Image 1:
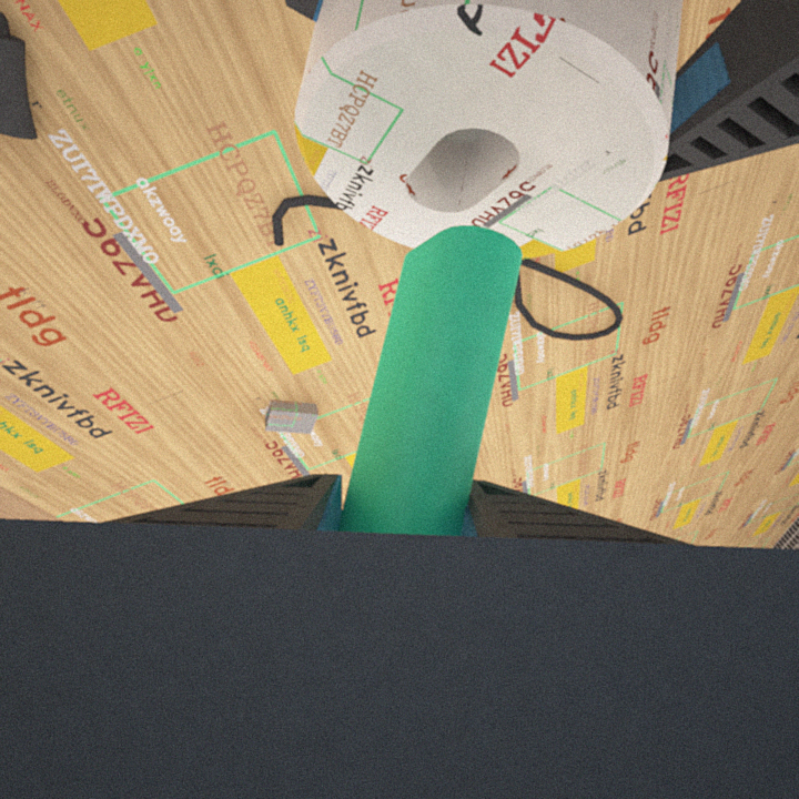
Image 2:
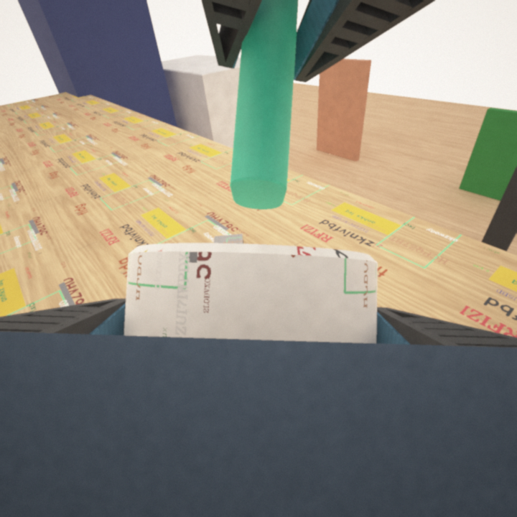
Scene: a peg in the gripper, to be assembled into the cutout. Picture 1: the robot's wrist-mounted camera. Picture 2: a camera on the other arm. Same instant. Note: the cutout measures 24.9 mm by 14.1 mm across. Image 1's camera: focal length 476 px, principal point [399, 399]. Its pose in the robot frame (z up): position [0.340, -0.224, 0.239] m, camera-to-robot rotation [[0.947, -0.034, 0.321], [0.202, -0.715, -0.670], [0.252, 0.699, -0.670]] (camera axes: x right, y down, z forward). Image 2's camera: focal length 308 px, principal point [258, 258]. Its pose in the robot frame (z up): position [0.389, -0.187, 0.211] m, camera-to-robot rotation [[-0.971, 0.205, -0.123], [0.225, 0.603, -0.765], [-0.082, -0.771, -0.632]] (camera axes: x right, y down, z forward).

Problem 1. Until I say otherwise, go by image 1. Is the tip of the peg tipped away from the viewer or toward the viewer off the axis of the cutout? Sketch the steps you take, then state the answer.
If it were straight, the peg would be seen about 64° from end-on
It's seen about 67° from end-on
Its back end leans 67 - 64 = 3° away from the viewer, so its tip points toward the viewer
Answer: Toward
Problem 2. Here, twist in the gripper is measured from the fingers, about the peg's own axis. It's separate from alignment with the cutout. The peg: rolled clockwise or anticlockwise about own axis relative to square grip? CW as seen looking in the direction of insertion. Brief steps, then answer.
Across its tip, its midline runs from [425, 241] to [491, 270]
Square in the fingers, that would run from [421, 247] to [498, 264]
So it's rolled about 25° clockwise
Answer: Clockwise
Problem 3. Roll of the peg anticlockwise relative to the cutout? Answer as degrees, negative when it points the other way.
-1
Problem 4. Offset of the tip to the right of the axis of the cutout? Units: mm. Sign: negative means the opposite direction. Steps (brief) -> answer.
Tip at [459, 256], cutout at [458, 176]
Gap along the axis ≈ 14.9 mm
Pushed straight in, it lands at [473, 174]
Its miss has a component of 14.4 px to the right
Scale that way ≈ 5.86 px/mm
Offset = 14.4 / 5.86 = 2.5 mm
Answer: +2.5
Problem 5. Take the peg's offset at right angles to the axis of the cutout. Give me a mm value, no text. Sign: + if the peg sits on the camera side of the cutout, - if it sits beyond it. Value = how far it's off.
1.0
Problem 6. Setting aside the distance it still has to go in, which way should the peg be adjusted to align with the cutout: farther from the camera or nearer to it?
Farther
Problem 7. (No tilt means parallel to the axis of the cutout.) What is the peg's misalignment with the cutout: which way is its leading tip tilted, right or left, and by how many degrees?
Right, 4 degrees
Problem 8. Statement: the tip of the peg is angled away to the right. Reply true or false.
true
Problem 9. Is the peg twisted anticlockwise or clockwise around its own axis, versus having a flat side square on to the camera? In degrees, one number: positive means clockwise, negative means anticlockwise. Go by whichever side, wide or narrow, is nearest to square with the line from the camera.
+26
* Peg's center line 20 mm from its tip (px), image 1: [432, 372]
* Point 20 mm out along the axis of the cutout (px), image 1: [439, 285]
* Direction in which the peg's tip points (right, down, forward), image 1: [0.23, -0.97, 0.10]
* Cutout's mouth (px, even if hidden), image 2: [262, 254]
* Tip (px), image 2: [258, 196]
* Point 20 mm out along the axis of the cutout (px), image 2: [265, 179]
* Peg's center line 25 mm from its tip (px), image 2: [264, 106]
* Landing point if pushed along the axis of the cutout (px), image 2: [256, 253]
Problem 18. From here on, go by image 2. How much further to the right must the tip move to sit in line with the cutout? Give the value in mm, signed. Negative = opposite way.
+1.7
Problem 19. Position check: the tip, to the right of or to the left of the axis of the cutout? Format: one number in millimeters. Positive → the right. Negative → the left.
-1.7
